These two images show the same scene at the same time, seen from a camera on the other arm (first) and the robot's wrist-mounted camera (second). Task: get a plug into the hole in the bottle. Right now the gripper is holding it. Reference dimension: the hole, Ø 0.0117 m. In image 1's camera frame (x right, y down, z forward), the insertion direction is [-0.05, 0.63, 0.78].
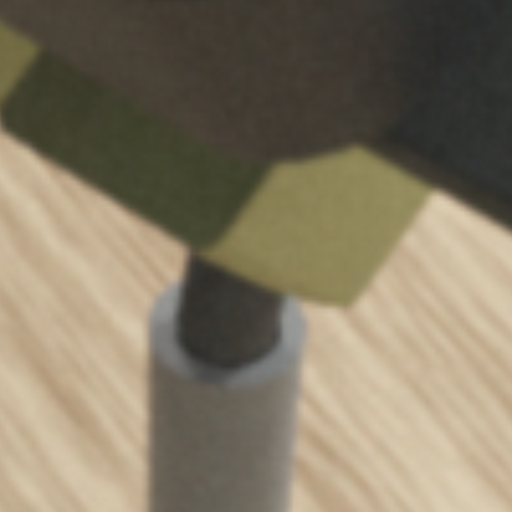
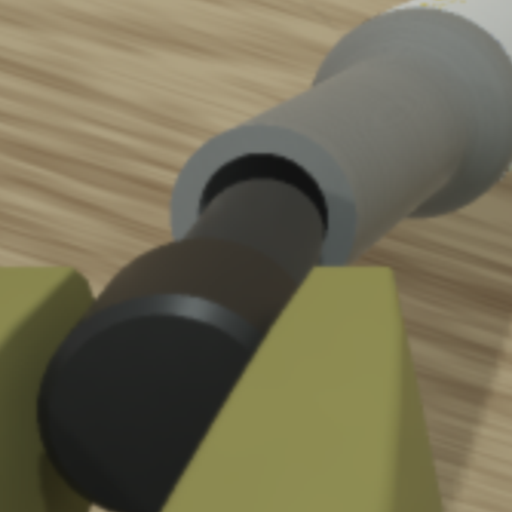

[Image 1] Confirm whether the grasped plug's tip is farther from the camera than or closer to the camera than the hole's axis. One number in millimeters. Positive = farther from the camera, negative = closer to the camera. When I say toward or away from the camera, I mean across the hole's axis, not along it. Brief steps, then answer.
Image 1: tip at (225, 320), hole at (227, 326)
Image 2: tip at (261, 236), hole at (263, 216)
Let g be the gap along the axis, d the offset away from image 1's camera, and s the offset to the right in image 1
s ≈ -0.2 mm
In image 1 it looks 0.6 mm out along the axis: 0.67 g + 0.74 d = 0.6
In image 2 it looks 1.4 mm across the axis (down is positive): -1.0 d - 0.06 s = 1.4
Solving: g = 2.4 mm, d = -1.4 mm
Answer: -1.4
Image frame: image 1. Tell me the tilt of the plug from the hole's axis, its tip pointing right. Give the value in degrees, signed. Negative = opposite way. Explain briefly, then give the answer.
Tip at (225, 320)
10 mm back along its center line: (240, 265)
If it were straight, that would be at (228, 252)
The difference has a component of 12.3 px right
At about 10.05 px/mm, that's 12.3 / 10.05 = 1.2 mm
Its rear end leans asin(1.2 / 10) = 7° that way, so its tip points left
Answer: -7
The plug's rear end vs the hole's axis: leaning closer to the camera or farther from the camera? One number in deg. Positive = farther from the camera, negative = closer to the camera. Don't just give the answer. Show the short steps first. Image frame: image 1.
If it were straight, the plug would be seen about 42° from end-on
It's seen about 34° from end-on
Its rear end leans 42 - 34 = 8° closer to the camera, so its tip points farther from the camera
Answer: -8
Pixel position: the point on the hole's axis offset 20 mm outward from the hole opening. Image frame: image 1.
(233, 187)
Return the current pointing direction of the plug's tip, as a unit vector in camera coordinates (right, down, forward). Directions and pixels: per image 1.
[-0.17, 0.49, 0.85]
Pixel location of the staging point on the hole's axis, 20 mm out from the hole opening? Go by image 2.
(170, 279)
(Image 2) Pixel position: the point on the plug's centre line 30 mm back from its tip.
(191, 361)
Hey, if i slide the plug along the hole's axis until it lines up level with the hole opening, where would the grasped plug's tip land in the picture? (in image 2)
(271, 230)
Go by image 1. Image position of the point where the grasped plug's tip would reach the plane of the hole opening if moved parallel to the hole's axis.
(224, 335)
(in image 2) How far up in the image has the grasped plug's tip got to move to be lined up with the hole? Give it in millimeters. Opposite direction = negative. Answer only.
1.2
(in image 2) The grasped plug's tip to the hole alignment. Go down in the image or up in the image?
up
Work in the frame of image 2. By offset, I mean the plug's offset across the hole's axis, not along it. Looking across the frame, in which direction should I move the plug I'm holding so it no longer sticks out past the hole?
To the left.
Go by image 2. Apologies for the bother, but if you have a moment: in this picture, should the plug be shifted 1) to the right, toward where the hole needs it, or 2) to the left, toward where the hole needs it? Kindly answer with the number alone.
2
